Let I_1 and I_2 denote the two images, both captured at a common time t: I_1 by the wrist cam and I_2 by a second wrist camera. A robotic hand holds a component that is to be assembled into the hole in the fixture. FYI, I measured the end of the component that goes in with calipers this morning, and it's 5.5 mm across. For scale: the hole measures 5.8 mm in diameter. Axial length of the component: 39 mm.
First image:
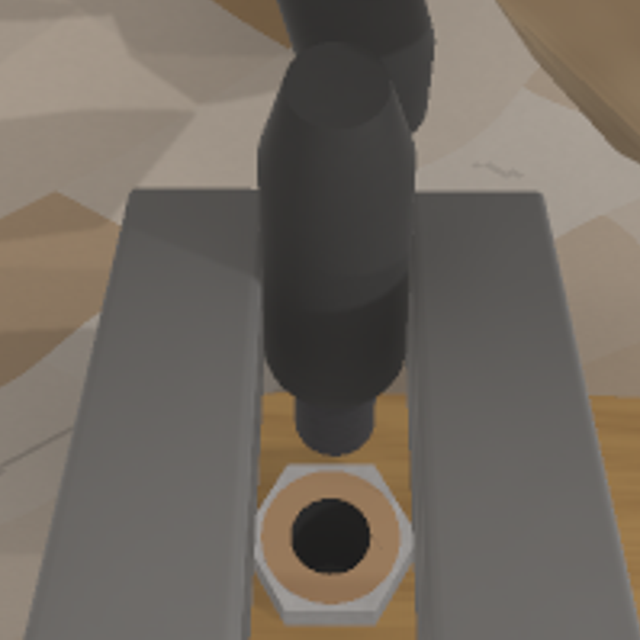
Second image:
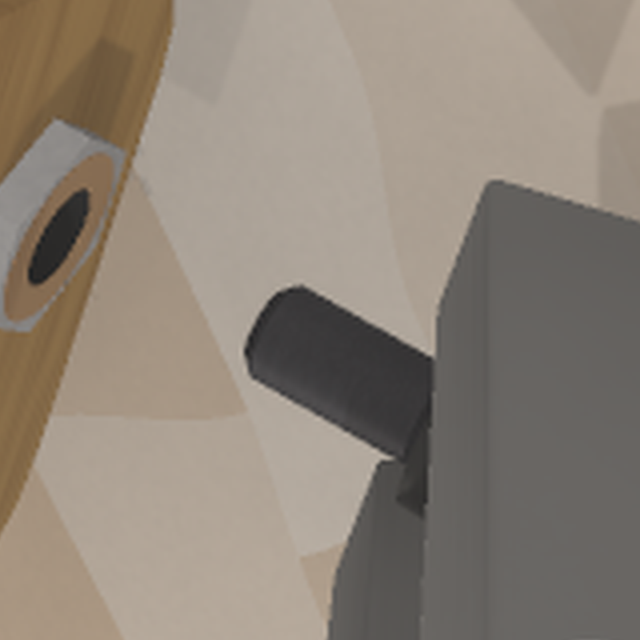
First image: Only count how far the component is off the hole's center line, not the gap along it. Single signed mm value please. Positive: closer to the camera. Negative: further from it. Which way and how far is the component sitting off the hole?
-2.6
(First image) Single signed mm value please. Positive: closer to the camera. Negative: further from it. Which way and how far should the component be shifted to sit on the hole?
2.6
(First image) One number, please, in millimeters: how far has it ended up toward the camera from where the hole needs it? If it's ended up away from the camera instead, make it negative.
-2.6 mm
